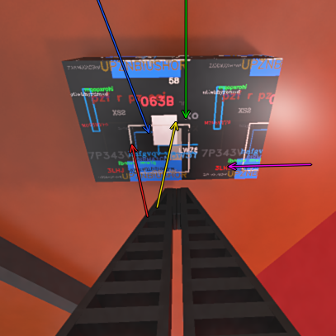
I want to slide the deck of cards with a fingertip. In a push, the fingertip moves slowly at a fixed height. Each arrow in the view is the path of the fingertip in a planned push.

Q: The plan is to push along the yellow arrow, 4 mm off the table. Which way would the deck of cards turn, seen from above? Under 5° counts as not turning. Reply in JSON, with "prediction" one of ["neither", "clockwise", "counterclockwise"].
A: {"prediction": "neither"}
